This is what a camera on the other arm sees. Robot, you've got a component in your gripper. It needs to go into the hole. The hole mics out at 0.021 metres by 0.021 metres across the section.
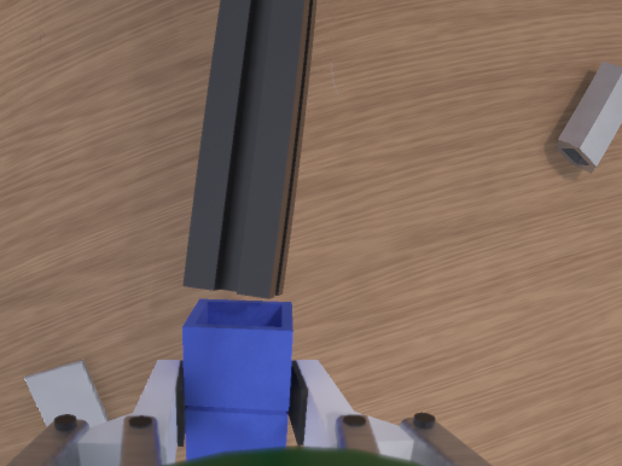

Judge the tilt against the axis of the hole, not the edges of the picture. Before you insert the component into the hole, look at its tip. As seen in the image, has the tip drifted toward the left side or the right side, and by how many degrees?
The left side, 7 degrees
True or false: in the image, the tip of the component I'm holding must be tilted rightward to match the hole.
True
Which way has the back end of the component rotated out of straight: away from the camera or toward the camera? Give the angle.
Away from the camera, 9°
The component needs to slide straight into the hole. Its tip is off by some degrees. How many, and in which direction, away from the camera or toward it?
9 degrees, toward the camera.
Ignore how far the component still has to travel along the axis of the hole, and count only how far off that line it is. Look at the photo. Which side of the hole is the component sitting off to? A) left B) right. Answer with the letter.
A
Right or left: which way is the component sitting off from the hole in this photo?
left
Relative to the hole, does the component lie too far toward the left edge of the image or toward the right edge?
It lies too far toward the left edge.
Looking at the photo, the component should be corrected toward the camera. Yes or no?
No
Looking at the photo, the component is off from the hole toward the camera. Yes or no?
Yes
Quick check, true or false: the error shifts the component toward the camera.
True
